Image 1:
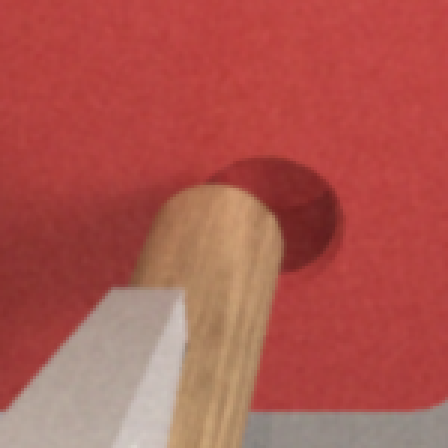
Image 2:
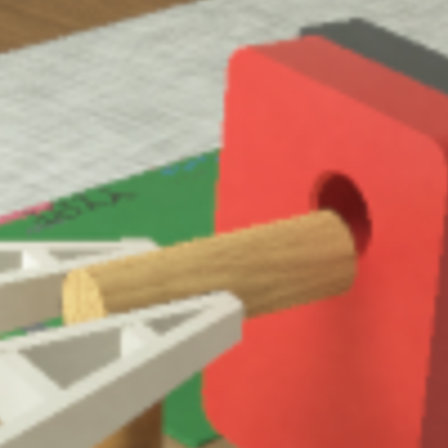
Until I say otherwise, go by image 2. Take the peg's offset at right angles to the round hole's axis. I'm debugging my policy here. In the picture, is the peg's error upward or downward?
Downward
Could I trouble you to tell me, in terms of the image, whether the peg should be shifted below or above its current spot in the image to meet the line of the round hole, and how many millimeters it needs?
Above, 4.8 mm
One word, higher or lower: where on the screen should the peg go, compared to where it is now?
higher
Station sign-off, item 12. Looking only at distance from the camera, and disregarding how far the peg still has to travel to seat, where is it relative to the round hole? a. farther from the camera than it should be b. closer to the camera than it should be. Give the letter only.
a
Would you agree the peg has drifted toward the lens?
No
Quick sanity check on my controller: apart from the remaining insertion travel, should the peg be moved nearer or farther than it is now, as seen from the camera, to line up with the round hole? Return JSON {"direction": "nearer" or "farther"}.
{"direction": "nearer"}
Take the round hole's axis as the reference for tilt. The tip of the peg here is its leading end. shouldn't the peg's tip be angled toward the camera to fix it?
no
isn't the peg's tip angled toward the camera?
yes
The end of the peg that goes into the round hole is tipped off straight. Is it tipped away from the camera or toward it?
toward
